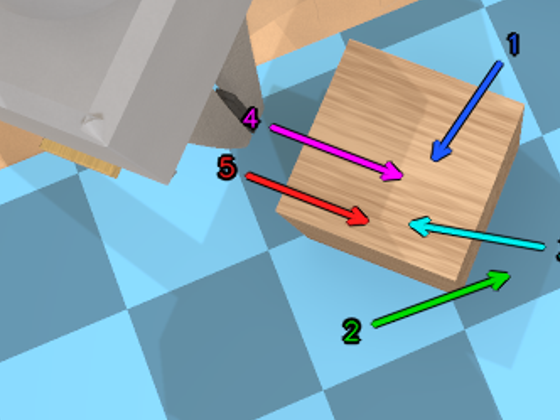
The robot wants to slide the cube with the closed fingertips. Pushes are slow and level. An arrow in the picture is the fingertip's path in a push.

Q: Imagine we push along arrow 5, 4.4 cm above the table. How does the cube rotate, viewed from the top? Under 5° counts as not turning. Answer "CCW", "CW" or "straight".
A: CCW
